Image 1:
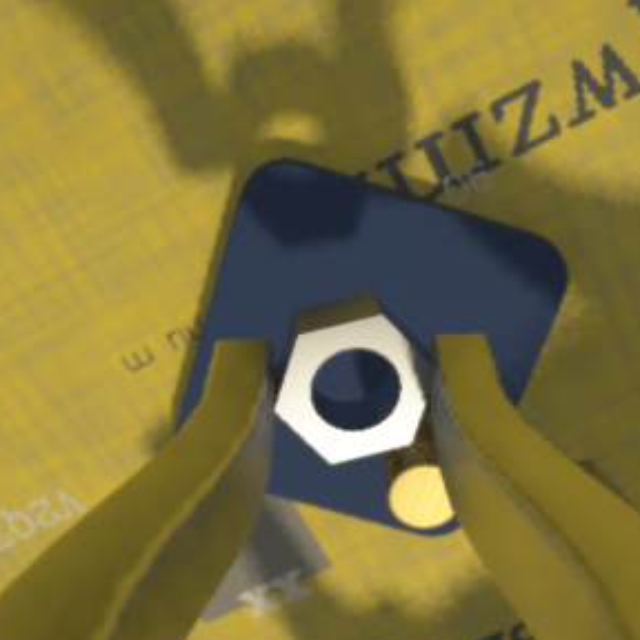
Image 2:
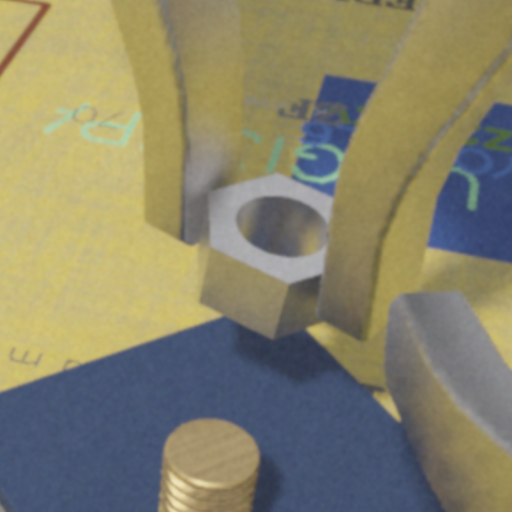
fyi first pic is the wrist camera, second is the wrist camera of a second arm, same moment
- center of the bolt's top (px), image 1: (425, 497)
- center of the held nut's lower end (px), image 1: (347, 362)
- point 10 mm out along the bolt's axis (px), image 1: (430, 531)
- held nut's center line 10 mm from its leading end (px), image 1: (355, 390)
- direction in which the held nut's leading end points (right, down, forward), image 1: [-0.09, -0.39, 0.92]
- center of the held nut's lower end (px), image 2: (267, 283)
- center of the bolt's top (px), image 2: (212, 450)
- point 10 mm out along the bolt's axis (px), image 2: (219, 391)
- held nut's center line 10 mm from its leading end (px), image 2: (282, 226)
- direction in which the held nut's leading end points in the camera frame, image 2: [-0.09, 0.69, 0.72]
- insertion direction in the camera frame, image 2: [-0.02, 0.74, 0.67]
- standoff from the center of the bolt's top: 5.3 mm
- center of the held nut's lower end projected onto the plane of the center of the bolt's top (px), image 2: (263, 312)
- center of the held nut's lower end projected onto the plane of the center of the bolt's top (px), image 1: (347, 348)

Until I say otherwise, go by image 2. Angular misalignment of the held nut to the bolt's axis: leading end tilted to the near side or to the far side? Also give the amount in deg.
far side, 3°

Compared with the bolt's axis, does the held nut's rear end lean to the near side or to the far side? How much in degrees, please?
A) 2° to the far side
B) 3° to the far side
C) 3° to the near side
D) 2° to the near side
C

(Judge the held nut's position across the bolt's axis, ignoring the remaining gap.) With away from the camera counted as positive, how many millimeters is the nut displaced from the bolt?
27.6 mm

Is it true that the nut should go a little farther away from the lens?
No
